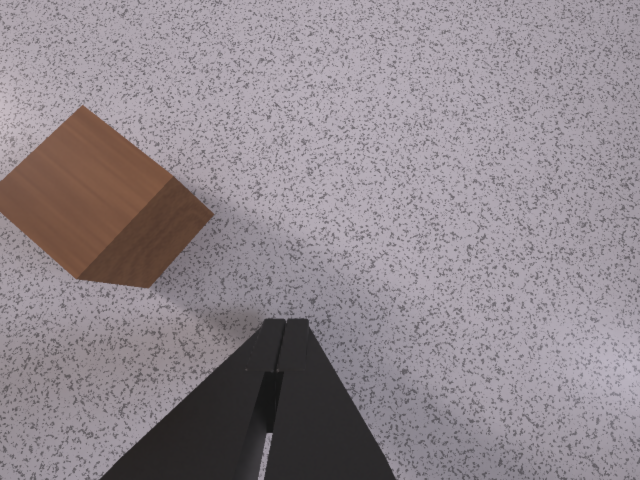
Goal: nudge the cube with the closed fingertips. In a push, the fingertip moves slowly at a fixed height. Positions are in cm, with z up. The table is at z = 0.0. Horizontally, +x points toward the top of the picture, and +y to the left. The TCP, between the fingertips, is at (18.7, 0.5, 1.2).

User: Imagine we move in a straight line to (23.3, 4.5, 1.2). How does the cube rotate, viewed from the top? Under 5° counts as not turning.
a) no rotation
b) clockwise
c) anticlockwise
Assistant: c

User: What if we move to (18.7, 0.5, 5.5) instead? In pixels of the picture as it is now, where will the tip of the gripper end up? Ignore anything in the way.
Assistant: (266, 364)

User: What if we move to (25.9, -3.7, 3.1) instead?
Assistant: (418, 115)

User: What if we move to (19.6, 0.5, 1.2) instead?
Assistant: (287, 315)
